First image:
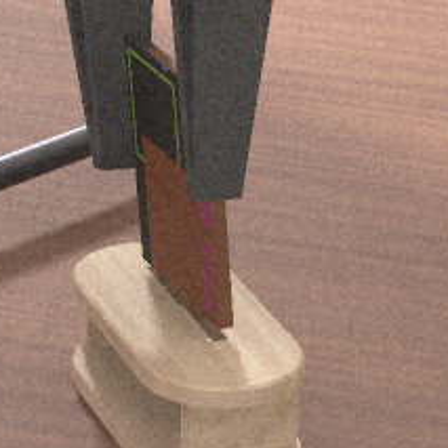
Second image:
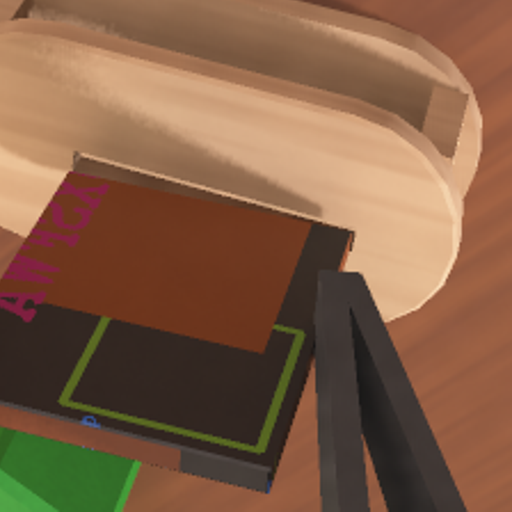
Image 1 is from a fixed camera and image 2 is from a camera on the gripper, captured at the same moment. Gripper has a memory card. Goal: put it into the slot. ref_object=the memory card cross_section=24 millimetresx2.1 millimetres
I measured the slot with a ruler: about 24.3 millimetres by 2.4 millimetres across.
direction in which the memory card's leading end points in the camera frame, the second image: [0.29, -0.31, 0.90]
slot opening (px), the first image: (186, 302)
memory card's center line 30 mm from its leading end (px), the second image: (105, 422)
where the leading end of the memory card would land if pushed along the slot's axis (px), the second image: (211, 201)

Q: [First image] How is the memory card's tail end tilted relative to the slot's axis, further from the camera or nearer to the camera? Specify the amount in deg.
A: nearer, 2.3 degrees
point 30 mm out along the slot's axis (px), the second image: (108, 442)
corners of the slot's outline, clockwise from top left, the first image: (146, 266), (163, 264), (228, 339), (211, 341)
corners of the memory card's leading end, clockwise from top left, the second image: (69, 169), (352, 230), (349, 252), (67, 191)

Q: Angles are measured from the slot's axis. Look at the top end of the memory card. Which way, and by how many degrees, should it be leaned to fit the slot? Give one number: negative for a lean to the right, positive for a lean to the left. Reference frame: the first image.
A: -5.1°

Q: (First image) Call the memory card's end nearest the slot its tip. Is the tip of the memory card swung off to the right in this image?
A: Yes.
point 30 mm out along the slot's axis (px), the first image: (191, 85)
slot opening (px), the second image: (211, 200)
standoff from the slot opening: 1 mm
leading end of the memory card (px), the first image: (187, 292)
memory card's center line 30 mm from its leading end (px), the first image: (171, 78)
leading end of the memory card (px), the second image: (207, 210)

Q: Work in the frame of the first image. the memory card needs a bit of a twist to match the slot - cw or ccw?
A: cw

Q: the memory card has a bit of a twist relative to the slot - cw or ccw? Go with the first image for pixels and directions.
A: ccw
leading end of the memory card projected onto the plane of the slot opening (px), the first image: (187, 302)
